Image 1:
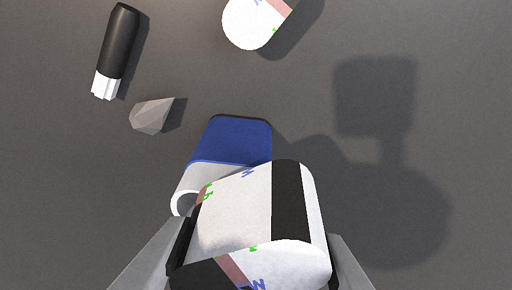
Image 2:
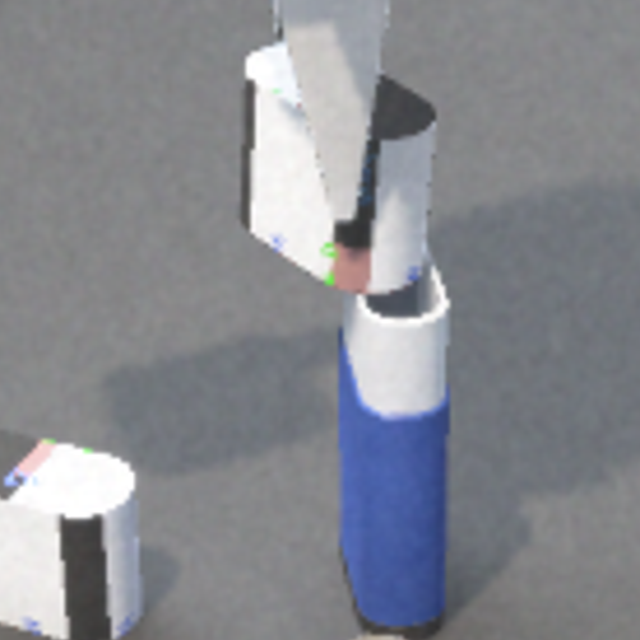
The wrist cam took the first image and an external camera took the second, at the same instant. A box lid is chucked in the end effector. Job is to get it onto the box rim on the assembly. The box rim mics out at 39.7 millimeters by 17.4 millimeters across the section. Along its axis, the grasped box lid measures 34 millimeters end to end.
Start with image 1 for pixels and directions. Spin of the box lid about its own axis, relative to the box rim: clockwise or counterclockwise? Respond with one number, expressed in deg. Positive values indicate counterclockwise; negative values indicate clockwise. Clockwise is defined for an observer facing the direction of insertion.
31

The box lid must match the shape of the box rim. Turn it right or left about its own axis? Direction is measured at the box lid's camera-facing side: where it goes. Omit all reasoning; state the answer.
right

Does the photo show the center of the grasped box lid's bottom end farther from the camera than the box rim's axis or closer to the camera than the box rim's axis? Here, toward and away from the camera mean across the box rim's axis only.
closer

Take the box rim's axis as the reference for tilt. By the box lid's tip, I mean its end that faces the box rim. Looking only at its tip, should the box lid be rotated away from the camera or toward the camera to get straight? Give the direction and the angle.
Away from the camera, 4°

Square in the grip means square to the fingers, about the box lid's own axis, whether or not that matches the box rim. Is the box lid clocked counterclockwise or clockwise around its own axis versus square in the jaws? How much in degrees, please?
counterclockwise, 31 degrees

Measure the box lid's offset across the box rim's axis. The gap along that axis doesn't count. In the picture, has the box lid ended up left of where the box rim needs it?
No

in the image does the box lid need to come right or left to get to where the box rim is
left

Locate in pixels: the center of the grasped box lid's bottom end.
(254, 194)

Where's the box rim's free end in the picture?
(220, 211)

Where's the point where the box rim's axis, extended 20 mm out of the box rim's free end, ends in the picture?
(210, 252)

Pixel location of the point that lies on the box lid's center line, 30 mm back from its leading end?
(247, 266)

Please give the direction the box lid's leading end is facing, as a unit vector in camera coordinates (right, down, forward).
[0.06, -0.50, 0.86]

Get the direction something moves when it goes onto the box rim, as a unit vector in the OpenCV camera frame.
[0.05, -0.45, 0.89]

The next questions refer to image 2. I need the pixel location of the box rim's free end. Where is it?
(393, 273)

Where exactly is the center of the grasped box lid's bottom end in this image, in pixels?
(330, 242)

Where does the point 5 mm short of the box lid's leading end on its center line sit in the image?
(331, 220)

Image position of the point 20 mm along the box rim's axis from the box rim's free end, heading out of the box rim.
(394, 185)

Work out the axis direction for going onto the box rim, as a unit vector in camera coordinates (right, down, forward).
[0.05, 0.76, 0.65]

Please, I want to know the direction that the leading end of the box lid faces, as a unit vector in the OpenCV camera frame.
[-0.02, 0.76, 0.65]

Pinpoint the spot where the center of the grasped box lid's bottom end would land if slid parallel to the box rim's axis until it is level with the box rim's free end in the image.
(330, 247)

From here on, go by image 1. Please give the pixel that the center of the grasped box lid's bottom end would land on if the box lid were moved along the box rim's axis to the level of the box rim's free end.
(254, 192)
